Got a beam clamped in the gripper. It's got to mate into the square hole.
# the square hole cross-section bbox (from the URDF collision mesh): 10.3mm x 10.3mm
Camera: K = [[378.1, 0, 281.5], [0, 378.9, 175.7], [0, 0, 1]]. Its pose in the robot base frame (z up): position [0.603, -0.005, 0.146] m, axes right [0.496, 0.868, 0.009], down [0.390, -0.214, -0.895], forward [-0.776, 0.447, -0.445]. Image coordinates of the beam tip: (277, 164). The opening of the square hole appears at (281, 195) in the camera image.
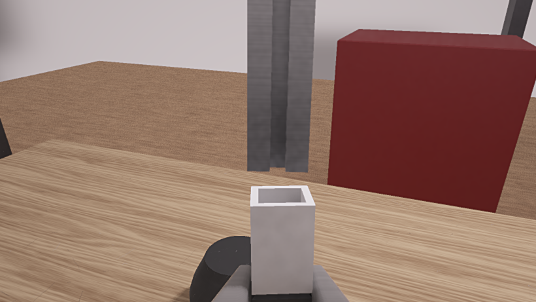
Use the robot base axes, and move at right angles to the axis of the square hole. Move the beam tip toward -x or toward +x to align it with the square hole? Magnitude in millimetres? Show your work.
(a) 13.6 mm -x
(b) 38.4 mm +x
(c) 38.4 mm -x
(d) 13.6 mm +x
Move to the right ≈ 0.7 mm, along [0.49, 0.87, 0.00]
Move further from the camera ≈ 16.2 mm, along [-0.86, 0.48, -0.18]
x: 0.7 × 0.49 + 16.2 × -0.86 = -13.6 mm
=> a
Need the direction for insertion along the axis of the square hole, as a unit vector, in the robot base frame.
[0.16, -0.09, -0.98]
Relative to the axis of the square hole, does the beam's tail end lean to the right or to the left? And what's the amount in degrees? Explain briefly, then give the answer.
Tip at (277, 164)
20 mm back along its center line: (280, 44)
If it were straight, that would be at (277, 44)
The difference has a component of 2.3 px to the right
At about 6.16 px/mm, that's 2.3 / 6.16 = 0.4 mm
Its tail end leans asin(0.4 / 20) = 1° that way, so its tip points to the left
=> right, 1°
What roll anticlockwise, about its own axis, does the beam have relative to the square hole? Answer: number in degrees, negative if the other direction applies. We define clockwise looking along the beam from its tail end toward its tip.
-3
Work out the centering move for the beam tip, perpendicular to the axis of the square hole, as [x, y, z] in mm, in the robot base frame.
[-13.5, 8.5, -2.9]
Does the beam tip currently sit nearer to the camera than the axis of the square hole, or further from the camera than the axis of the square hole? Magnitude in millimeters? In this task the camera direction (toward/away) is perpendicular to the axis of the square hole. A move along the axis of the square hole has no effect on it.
nearer, 16.2 mm
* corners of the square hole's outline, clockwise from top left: (258, 188), (301, 187), (306, 202), (258, 203)
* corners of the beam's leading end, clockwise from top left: (250, 157), (303, 158), (307, 172), (247, 171)
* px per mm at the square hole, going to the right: 4.4
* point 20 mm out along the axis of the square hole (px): (281, 105)
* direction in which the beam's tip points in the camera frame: [-0.03, 0.96, 0.27]
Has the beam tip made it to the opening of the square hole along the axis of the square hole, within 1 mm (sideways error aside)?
no
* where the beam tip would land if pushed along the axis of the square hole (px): (277, 223)
